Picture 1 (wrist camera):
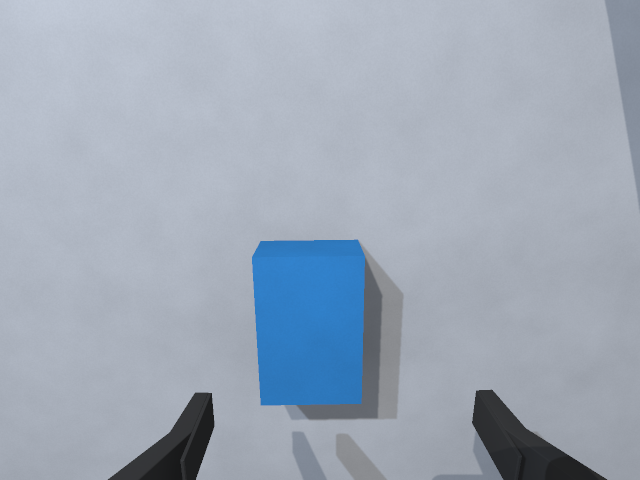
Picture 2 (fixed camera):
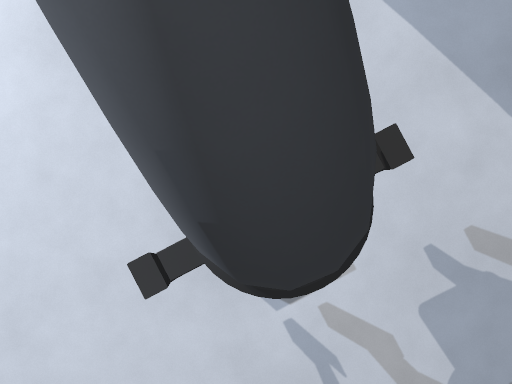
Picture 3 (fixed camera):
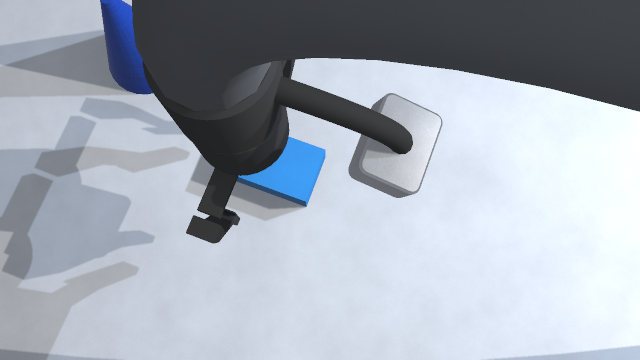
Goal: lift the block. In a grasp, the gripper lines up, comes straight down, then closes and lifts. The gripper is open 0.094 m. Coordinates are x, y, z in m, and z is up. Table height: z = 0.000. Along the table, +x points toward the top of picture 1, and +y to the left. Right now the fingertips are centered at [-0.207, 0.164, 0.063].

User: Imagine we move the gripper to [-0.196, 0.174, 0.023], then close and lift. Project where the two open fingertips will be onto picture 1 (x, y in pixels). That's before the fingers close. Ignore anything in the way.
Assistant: [213, 328] and [419, 327]

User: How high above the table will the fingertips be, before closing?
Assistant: 0.023 m

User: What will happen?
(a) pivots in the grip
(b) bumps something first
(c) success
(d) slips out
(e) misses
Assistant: c

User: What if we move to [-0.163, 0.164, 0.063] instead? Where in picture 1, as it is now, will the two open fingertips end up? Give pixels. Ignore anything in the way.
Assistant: [203, 296] and [487, 294]

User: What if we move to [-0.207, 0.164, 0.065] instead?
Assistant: [211, 413] and [475, 410]

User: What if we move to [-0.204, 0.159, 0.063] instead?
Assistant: [226, 402] and [487, 399]
